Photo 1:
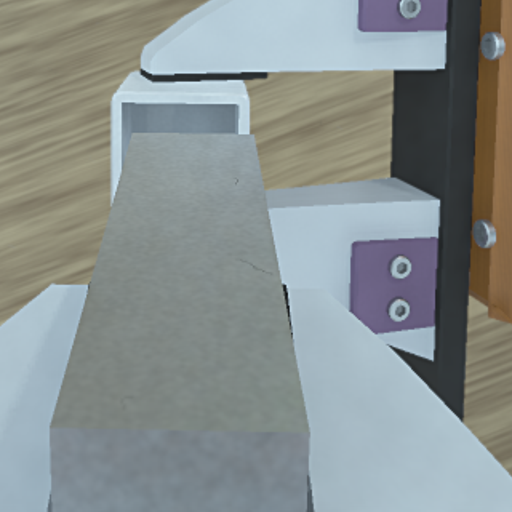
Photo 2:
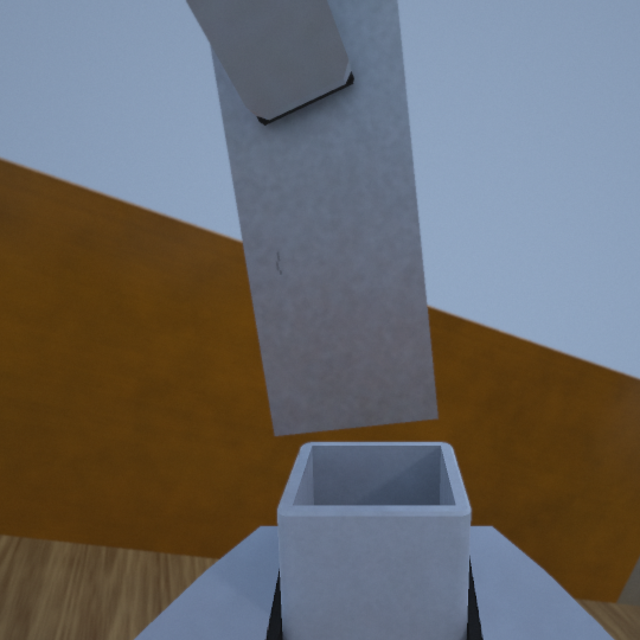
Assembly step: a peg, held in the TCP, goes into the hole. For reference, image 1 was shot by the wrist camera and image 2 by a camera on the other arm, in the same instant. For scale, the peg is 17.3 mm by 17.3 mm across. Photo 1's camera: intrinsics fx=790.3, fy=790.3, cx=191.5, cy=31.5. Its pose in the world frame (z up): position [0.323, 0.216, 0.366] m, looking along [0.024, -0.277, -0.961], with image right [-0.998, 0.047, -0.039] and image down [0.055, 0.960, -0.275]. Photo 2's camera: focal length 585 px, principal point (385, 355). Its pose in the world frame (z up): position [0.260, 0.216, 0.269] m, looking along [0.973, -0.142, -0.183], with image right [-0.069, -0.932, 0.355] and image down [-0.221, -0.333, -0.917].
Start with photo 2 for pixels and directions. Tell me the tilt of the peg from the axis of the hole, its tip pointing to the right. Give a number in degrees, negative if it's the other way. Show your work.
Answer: Tip at (359, 402)
30 mm back along its center line: (325, 137)
If it were straight, that would be at (357, 136)
The difference has a component of 31.4 px to the left
At about 9.3 px/mm, that's 31.4 / 9.3 = 3.4 mm
Its tail end leans asin(3.4 / 30) = 7° that way, so its tip points to the right
Final answer: 7
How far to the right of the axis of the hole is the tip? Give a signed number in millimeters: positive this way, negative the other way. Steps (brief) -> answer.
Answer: Tip at (359, 402), hole at (375, 472)
Gap along the axis ≈ 9.9 mm
Pushed straight in, it lands at (360, 479)
Its miss has a component of 15.1 px to the left
Scale that way ≈ 8.03 px/mm
Offset = 15.1 / 8.03 = 1.9 mm
Final answer: -1.9
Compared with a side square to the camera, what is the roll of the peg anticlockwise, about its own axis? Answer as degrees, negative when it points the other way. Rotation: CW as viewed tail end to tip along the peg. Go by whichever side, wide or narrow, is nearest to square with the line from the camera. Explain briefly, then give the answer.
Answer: Across its tip, its midline runs from (287, 410) to (431, 394)
Square to the camera, that would run from (287, 412) to (431, 392)
So it's rolled about 5° clockwise
Final answer: -5
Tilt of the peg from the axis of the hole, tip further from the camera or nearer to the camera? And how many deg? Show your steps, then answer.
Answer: Tip at (359, 402)
30 mm back along its center line: (325, 137)
If it were straight, that would be at (357, 136)
The difference has a component of 0.2 px nearer to the camera
At about 1.42 px/mm, that's 0.2 / 1.42 = 0.1 mm
Its tail end leans asin(0.1 / 30) = 0° that way
Final answer: 0 deg
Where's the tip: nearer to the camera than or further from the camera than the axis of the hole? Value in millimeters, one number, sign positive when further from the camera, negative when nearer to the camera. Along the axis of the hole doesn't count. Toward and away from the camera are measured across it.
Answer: -2.2
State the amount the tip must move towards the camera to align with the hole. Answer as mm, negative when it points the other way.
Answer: -2.2
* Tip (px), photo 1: (192, 190)
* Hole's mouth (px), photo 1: (179, 161)
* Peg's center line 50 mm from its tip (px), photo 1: (183, 429)
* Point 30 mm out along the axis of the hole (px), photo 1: (170, 223)
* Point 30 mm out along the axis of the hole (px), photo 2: (374, 229)
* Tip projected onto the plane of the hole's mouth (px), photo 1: (193, 172)
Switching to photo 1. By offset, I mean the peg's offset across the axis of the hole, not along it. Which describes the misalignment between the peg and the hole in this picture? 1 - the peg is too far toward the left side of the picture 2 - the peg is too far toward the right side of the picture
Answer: 2
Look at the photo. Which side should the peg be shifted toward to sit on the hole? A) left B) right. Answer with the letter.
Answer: A
